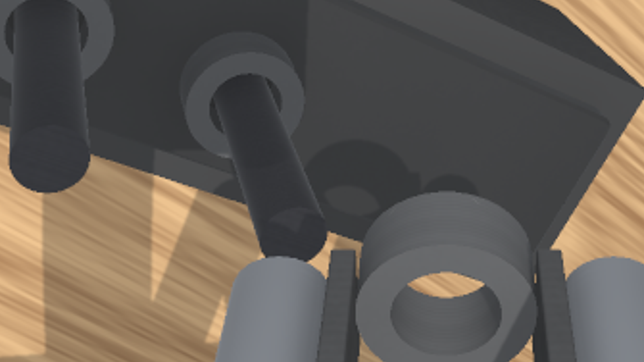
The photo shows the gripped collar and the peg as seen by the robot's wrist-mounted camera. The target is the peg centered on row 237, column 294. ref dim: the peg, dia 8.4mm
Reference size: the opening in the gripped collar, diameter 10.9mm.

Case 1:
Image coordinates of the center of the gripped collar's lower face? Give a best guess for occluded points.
(446, 258)
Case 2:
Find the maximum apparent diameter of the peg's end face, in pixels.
70
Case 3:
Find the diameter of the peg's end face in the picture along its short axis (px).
56
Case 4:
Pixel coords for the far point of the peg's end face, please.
(306, 262)
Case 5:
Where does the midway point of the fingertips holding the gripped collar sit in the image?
(446, 294)
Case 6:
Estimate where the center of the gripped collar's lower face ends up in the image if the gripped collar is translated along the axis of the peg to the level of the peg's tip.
(385, 150)
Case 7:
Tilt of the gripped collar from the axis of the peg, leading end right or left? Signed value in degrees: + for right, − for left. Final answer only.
20
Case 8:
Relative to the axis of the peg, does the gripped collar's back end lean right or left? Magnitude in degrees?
20 deg left
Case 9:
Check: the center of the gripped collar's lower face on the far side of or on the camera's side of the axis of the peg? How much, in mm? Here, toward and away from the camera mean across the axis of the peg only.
5.5 mm to the camera's side
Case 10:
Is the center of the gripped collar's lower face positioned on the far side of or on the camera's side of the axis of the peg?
Camera's side
